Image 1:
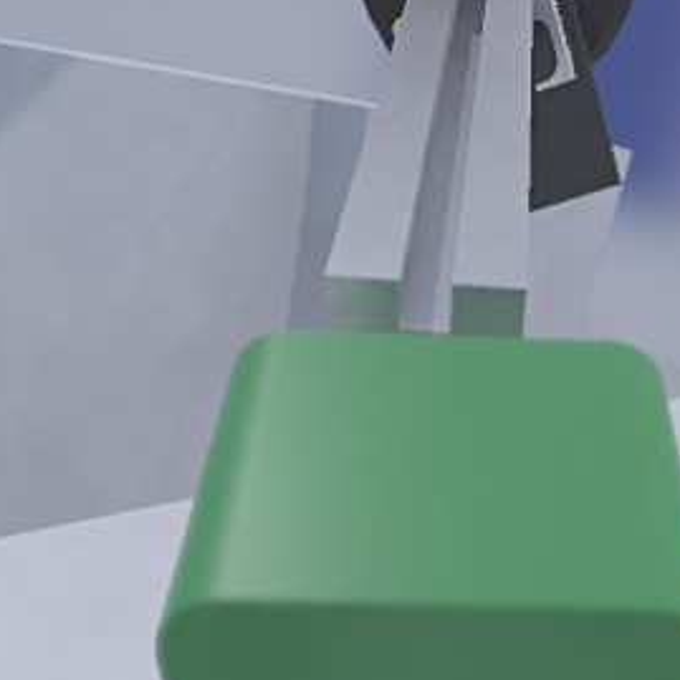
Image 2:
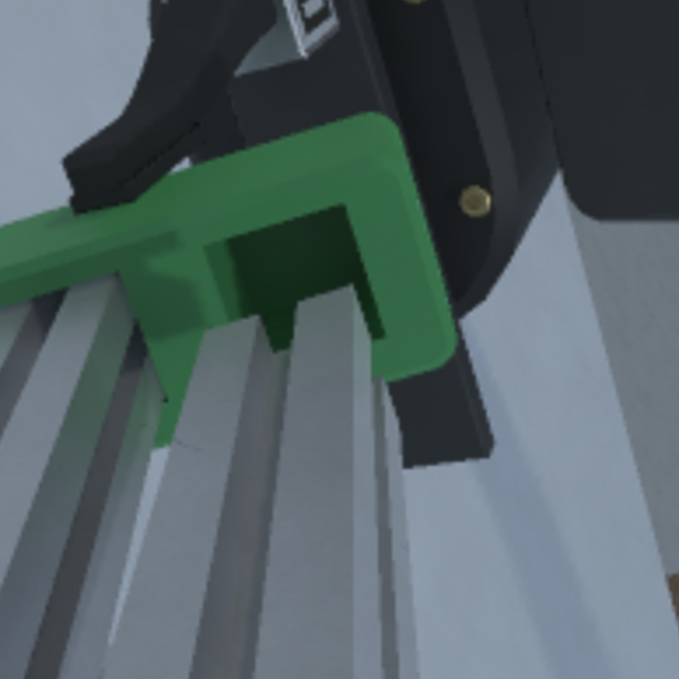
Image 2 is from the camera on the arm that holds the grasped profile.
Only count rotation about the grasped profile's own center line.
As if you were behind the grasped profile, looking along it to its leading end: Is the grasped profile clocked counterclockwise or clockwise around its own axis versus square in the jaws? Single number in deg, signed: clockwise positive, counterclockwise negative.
-22
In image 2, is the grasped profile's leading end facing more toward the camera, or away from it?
away
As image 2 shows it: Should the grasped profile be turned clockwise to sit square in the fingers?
yes
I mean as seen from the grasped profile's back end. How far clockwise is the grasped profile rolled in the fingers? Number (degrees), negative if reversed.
-22
